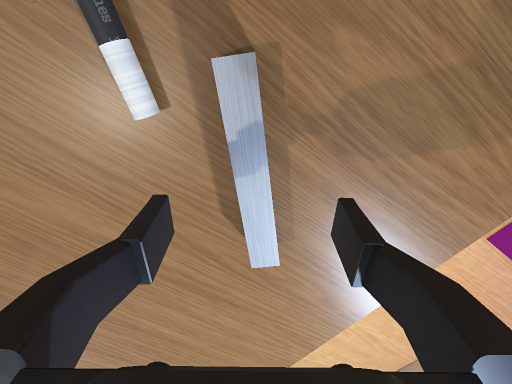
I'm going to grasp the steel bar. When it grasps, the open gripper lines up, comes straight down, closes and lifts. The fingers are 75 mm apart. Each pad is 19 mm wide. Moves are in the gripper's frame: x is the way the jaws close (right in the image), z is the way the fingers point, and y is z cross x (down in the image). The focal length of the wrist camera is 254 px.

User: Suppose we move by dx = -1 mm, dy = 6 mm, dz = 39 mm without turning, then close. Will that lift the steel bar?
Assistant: No

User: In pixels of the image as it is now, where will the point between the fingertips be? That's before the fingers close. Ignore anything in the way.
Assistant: (252, 187)

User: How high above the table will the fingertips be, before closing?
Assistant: 32 mm

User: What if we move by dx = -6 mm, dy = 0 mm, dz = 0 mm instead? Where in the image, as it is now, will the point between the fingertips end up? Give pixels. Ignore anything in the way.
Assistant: (240, 215)

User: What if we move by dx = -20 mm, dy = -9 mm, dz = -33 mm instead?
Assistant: (191, 249)

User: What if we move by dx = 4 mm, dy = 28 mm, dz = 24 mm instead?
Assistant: (258, 232)

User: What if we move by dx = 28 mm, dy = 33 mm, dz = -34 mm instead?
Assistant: (319, 332)
